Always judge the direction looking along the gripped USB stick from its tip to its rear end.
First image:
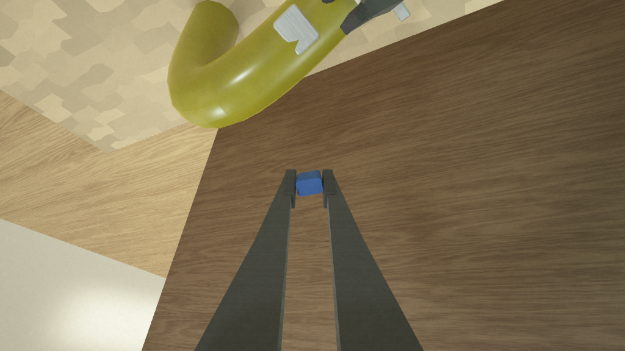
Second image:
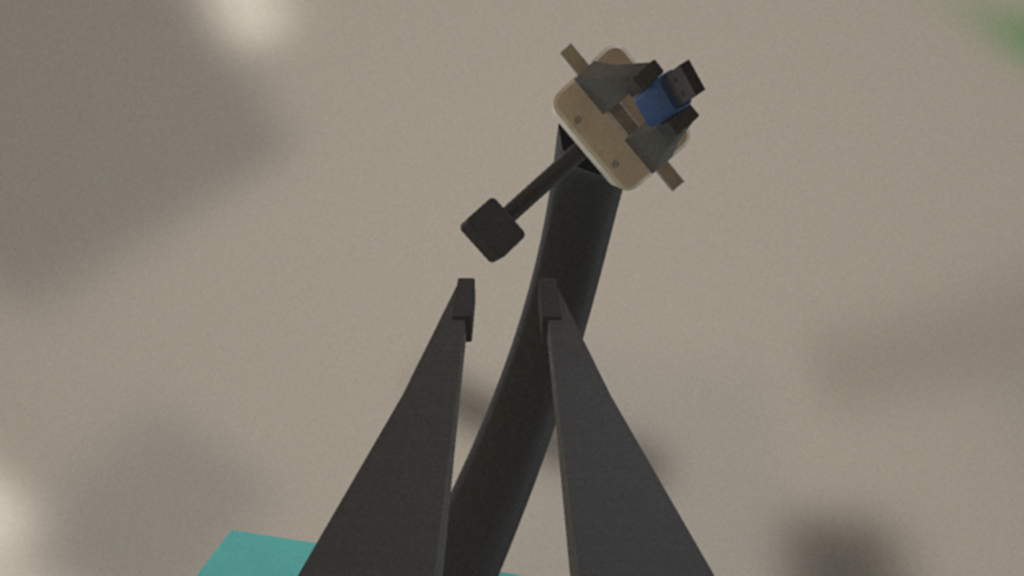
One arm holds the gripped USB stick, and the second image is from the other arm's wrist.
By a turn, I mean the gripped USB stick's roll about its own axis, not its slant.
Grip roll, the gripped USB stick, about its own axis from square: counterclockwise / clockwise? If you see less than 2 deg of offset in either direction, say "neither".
Clockwise
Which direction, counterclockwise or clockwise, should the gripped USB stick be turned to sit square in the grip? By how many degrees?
Counterclockwise, 11 deg
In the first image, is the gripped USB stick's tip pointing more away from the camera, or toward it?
Away
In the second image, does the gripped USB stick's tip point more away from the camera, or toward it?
Toward
